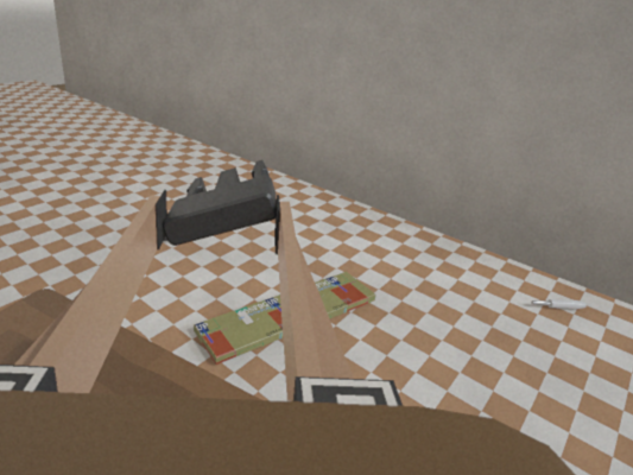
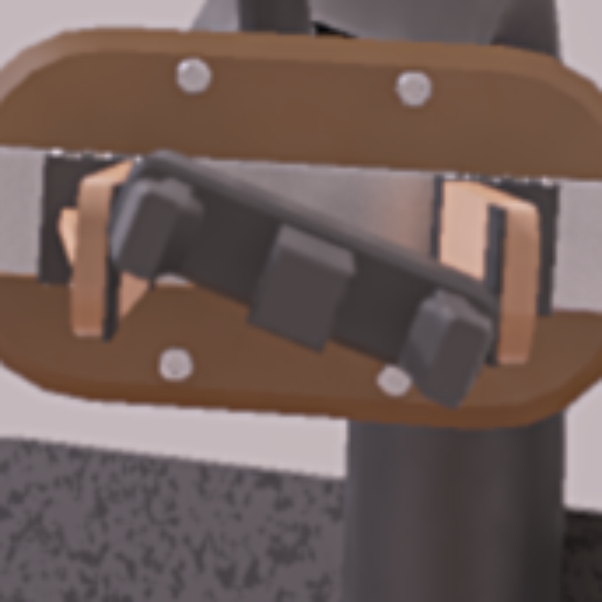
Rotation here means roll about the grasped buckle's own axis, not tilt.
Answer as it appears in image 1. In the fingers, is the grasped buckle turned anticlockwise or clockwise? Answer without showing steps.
anticlockwise
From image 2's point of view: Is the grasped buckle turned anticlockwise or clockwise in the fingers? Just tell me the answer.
clockwise
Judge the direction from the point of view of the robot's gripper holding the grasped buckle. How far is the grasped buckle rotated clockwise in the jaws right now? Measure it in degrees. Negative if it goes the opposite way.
-19
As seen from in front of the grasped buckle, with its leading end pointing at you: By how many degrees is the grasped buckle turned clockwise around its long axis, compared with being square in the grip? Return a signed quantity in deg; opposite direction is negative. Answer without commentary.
19
